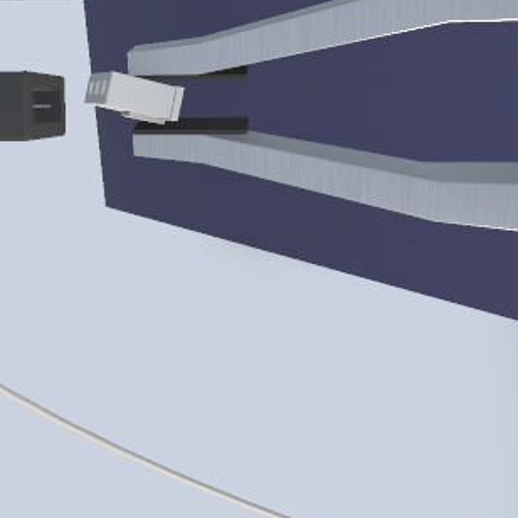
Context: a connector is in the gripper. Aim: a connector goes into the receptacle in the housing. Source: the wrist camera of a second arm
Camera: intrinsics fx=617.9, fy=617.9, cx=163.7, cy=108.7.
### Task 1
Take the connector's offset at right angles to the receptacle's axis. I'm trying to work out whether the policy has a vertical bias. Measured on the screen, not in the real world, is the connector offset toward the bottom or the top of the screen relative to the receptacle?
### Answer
Top
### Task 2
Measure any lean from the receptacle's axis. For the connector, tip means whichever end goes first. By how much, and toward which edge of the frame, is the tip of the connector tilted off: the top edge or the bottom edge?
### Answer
13° toward the top edge
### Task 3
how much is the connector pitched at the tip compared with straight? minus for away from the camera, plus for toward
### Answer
+32°
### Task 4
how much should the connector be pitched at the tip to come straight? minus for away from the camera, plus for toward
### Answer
-32°
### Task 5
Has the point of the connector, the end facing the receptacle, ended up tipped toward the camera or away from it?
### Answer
Toward the camera
